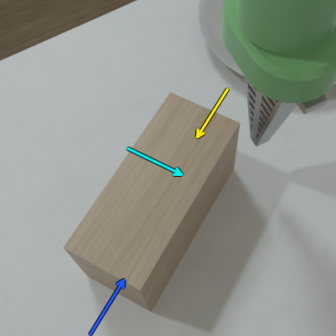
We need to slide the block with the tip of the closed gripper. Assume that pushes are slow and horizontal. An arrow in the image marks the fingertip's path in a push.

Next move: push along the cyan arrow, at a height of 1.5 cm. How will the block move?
It slides, and turns clockwise by about 30° (seen from above).
